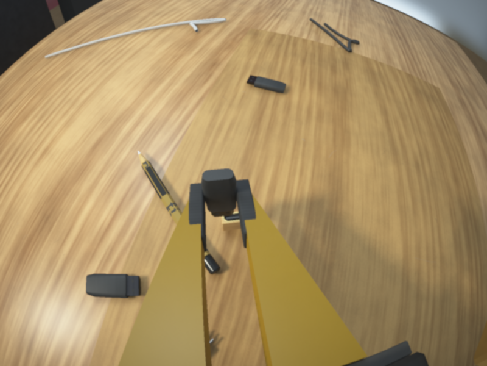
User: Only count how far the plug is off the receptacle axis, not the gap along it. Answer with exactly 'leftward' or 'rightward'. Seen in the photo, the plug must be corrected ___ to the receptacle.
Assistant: rightward
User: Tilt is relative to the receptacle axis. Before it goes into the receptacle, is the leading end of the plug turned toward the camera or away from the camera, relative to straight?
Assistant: toward
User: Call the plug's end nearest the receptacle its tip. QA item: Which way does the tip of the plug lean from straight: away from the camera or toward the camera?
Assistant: The tip leans 2° toward the camera.
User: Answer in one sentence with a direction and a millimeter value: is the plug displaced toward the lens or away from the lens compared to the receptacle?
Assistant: It is displaced 3.4 mm toward the lens.
